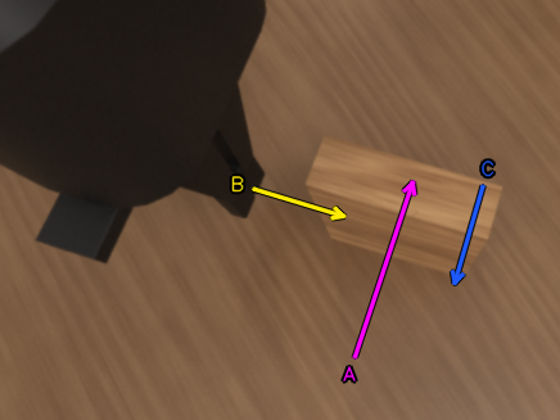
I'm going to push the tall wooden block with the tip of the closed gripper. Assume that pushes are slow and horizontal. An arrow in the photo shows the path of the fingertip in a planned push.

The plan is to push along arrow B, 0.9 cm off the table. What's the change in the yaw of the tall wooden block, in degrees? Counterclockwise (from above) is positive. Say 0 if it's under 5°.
0
